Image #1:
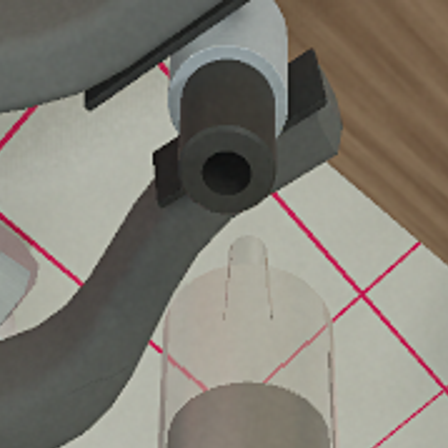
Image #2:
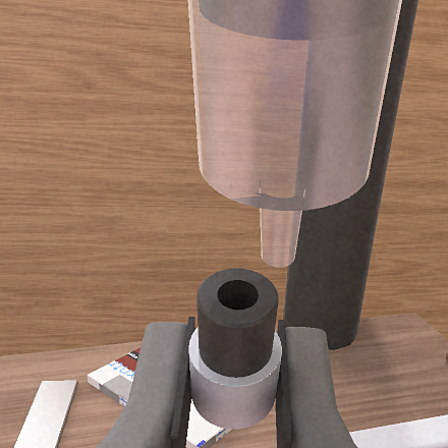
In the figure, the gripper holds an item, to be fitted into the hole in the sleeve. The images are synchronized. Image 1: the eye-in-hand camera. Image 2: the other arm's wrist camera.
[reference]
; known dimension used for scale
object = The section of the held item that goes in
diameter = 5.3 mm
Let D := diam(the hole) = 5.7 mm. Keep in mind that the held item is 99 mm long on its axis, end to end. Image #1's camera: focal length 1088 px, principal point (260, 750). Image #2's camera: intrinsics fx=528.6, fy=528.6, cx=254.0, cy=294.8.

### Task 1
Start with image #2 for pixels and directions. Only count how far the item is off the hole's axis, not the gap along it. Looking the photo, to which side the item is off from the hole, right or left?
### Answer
Right
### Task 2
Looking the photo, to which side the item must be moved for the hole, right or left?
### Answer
Left
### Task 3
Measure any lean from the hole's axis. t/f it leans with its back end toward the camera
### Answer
false
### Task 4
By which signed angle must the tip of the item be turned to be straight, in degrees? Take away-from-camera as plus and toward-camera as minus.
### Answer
+2°
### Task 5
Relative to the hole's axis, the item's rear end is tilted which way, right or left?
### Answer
Left
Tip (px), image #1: (248, 251)
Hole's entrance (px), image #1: (226, 173)
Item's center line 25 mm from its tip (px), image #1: (248, 414)
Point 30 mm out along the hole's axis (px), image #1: (223, 375)
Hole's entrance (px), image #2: (237, 294)
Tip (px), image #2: (278, 256)
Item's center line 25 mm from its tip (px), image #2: (290, 53)
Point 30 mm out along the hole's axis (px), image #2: (247, 79)
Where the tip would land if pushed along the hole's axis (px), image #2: (273, 296)
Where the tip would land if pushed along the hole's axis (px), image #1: (248, 206)
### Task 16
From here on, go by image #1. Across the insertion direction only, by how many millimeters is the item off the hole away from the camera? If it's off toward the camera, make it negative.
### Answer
+4.2 mm
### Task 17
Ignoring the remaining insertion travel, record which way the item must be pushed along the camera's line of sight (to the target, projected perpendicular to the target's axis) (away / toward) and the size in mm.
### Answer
Toward, 4.2 mm
